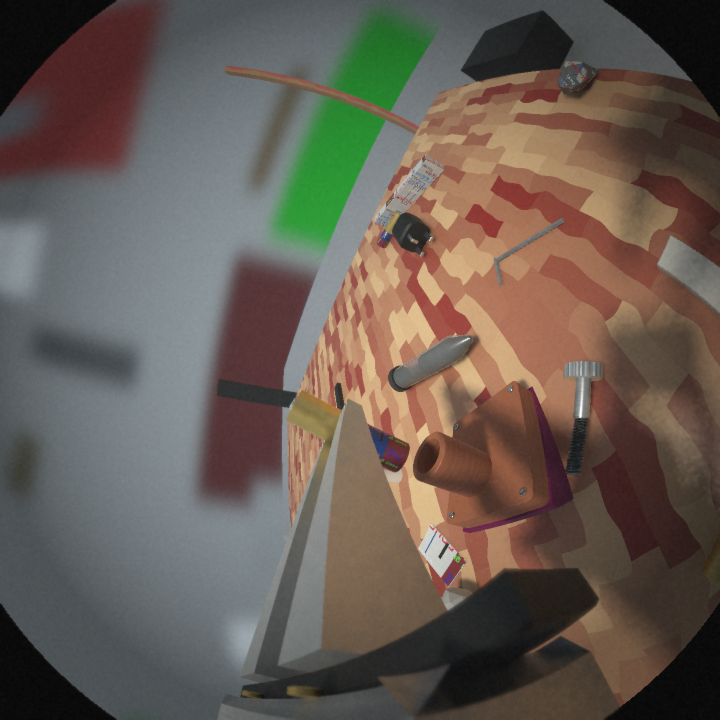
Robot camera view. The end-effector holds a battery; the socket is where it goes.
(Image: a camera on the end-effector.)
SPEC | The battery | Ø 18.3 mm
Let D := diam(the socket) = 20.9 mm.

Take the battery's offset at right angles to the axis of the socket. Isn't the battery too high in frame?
No

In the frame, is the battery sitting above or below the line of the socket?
Below

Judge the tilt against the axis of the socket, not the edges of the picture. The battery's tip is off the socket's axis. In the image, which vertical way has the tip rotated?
Down

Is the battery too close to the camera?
No.

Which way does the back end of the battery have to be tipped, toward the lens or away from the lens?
Toward the lens

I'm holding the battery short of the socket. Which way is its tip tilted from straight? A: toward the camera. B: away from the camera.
A
